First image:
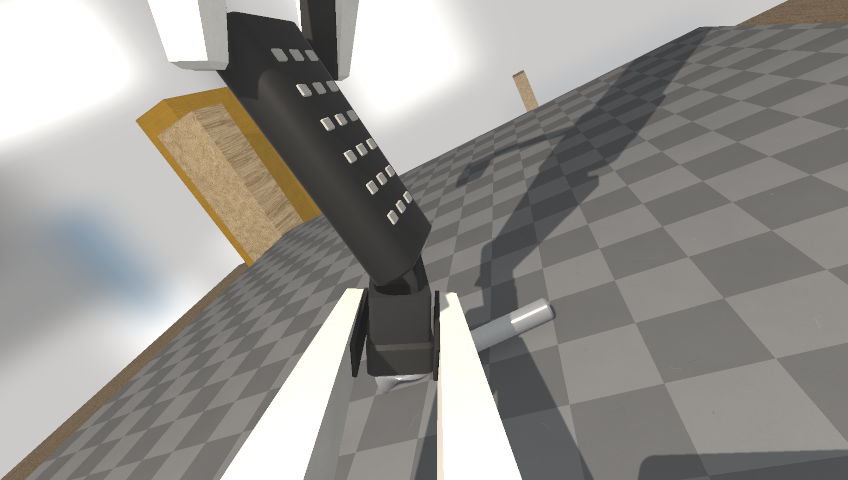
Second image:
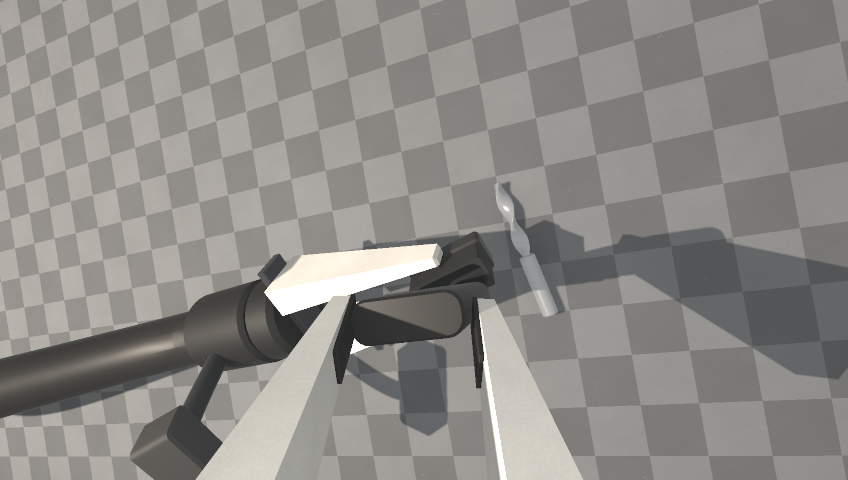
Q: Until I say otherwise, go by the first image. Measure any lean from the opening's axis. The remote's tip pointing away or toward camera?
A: toward

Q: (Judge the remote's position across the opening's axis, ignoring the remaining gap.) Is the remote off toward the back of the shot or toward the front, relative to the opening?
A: Toward the front

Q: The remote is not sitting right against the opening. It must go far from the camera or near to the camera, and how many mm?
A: Far from the camera, by 2 mm.

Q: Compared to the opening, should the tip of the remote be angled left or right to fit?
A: Left.

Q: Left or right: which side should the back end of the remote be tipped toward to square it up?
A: Right

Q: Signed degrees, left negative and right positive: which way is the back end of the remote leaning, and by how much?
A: -34°

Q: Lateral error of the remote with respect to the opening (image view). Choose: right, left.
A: Right

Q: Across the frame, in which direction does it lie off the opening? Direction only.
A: right
